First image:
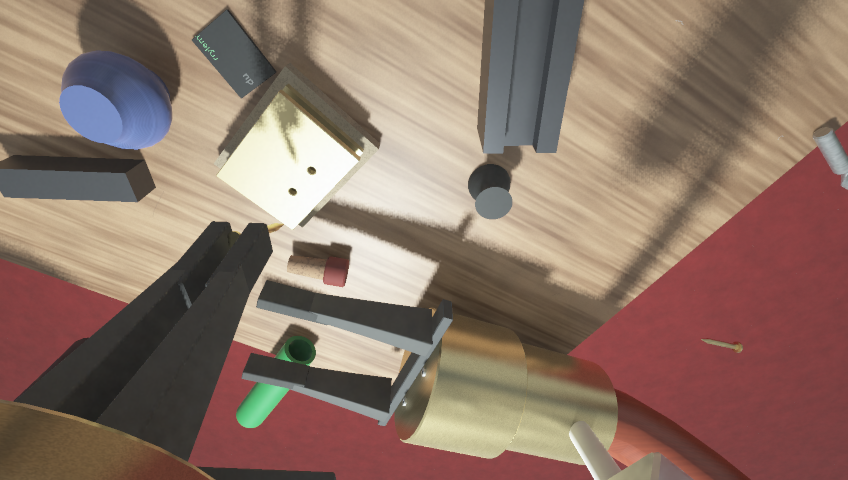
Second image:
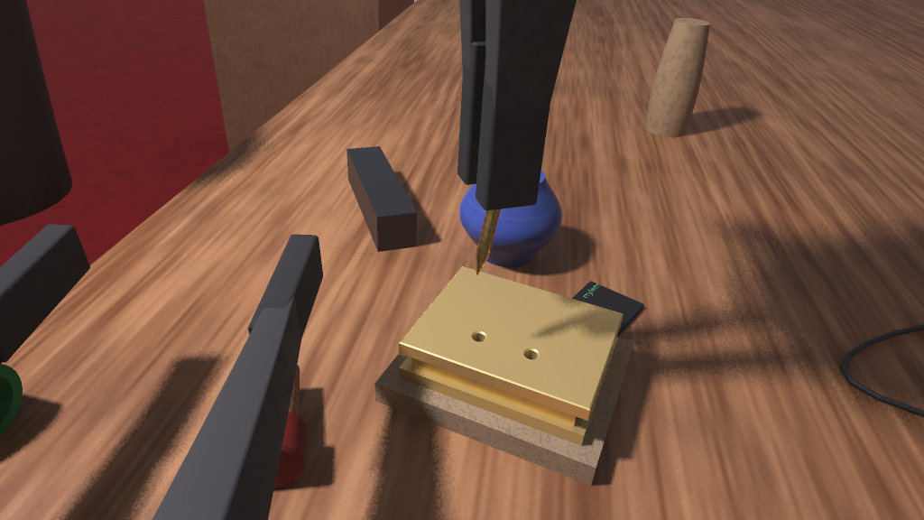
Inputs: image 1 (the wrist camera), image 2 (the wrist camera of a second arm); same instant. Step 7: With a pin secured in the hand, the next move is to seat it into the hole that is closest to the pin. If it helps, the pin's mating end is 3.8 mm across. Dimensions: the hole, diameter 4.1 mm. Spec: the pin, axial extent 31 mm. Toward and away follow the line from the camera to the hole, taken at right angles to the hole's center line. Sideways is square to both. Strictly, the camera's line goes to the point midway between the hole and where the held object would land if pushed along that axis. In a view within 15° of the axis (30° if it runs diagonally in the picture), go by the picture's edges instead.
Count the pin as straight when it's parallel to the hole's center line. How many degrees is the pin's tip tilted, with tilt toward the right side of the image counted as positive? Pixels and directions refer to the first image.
24.8°

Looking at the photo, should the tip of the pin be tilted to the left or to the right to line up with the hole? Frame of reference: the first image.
To the left.
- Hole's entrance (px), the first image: (292, 191)
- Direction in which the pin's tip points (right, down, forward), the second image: [-0.24, 0.96, 0.17]
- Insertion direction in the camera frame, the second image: [-0.05, 0.84, 0.55]

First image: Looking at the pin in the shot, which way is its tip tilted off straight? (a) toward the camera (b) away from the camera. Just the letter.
b

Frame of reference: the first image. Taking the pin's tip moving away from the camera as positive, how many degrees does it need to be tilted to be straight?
-5.3°
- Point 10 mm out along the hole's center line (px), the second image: (481, 311)
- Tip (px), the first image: (283, 224)

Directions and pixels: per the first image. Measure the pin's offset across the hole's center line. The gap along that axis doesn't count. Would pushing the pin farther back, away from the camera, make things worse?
Yes

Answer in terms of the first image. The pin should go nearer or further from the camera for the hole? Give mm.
Nearer, 1.5 mm.
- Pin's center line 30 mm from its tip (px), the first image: (237, 240)
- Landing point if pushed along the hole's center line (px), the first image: (298, 197)
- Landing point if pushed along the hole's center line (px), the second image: (471, 343)
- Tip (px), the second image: (477, 274)
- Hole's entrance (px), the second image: (479, 336)
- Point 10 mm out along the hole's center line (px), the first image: (286, 201)
